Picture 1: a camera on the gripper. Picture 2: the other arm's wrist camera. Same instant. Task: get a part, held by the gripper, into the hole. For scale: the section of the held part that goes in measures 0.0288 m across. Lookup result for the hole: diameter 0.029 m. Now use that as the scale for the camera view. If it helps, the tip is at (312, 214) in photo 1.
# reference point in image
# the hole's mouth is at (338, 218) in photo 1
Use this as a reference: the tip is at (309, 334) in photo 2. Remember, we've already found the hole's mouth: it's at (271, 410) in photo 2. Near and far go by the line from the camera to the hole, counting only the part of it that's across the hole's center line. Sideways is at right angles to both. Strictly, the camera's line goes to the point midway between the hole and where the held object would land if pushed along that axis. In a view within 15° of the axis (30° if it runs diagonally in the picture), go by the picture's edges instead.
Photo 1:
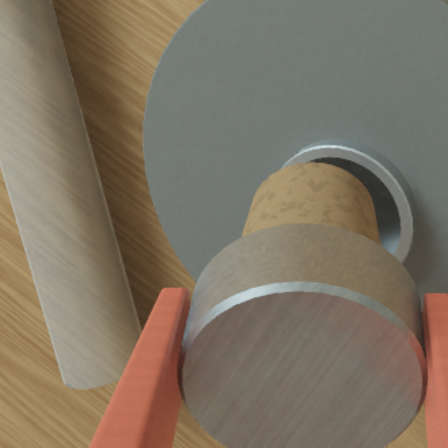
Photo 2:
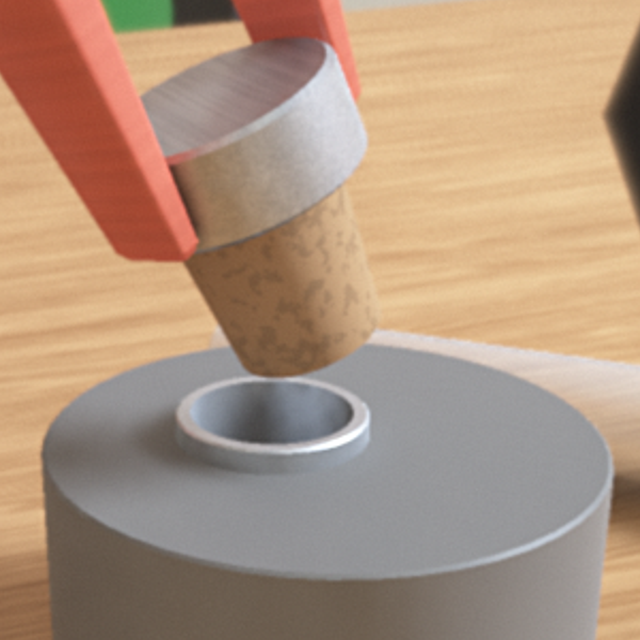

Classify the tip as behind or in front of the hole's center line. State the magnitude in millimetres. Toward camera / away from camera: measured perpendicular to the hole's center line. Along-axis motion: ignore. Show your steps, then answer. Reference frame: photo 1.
Photo 1: tip at (312, 214), hole at (338, 218)
Photo 2: tip at (309, 334), hole at (271, 410)
Let g be the gap along the axis, d the offset away from photo 1's camera, and s the offset to the right in photo 1
s ≈ -4.6 mm
In photo 1 it looks 2.9 mm out along the axis: 0.53 g + 0.85 d + 0.02 s = 2.9
In photo 2 it looks 13.1 mm out along the axis: 0.92 g + 0.38 d - 0.11 s = 13.1
Solving: g = 16.5 mm, d = -6.8 mm
=> 6.8 mm in front
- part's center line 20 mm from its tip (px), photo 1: (308, 279)
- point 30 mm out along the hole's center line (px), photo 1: (283, 281)
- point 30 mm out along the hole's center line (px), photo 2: (272, 249)
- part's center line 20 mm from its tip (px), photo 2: (267, 234)
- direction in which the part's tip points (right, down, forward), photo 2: [0.42, 0.80, 0.44]
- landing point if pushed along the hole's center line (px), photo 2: (308, 423)
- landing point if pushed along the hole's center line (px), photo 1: (341, 184)

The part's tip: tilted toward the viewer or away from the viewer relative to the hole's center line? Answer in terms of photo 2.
away

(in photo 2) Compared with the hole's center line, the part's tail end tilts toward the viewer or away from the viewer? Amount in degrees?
10° toward
